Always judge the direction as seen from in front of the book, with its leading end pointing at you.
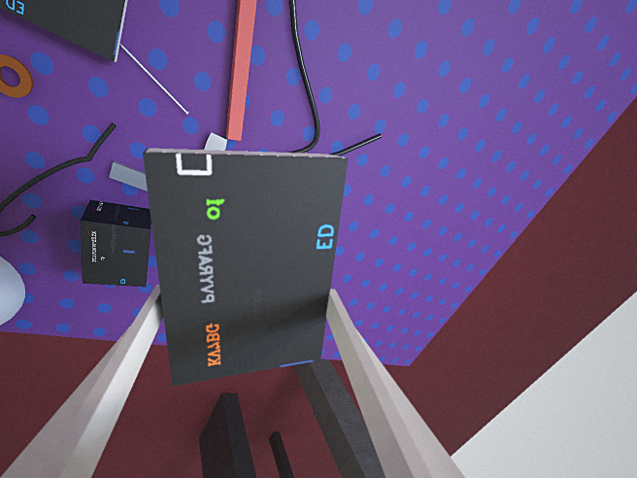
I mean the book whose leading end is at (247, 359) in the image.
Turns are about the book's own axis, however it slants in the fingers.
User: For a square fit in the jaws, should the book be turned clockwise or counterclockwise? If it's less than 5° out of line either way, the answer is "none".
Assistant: counterclockwise
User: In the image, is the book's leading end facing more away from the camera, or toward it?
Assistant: away
